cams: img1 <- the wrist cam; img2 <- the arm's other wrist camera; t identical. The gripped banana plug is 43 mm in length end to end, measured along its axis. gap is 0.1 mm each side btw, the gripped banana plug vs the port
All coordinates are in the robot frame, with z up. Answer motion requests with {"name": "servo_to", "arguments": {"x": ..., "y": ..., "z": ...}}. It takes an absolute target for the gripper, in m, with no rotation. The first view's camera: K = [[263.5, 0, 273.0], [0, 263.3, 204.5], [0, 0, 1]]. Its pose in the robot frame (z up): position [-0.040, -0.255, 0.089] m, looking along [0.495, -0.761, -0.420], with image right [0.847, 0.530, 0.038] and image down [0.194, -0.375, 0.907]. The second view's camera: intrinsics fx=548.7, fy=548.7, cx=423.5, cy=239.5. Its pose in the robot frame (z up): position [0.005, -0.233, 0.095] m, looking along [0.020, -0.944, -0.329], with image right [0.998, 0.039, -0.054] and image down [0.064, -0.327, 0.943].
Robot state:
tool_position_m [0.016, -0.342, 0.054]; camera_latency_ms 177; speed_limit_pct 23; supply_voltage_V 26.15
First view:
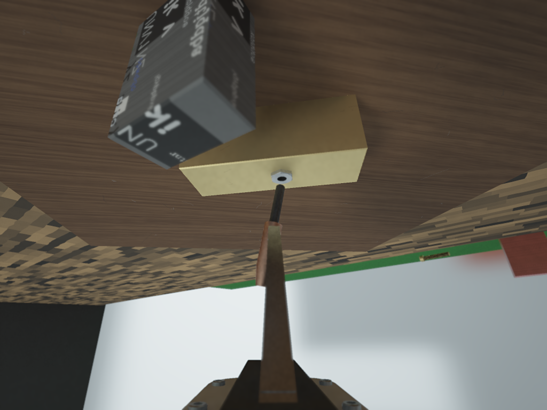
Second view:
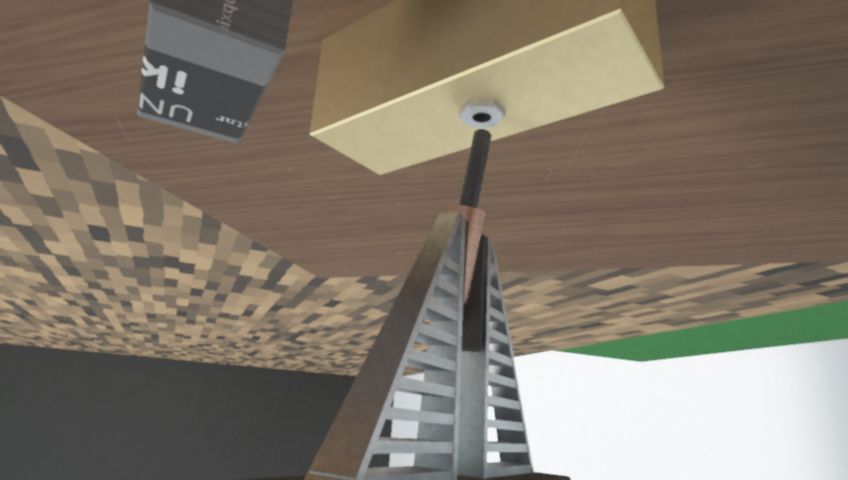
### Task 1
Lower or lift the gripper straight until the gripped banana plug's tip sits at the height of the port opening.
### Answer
{"name": "servo_to", "arguments": {"x": 0.016, "y": -0.342, "z": 0.052}}
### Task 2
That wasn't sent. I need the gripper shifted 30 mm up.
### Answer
{"name": "servo_to", "arguments": {"x": 0.016, "y": -0.342, "z": 0.084}}
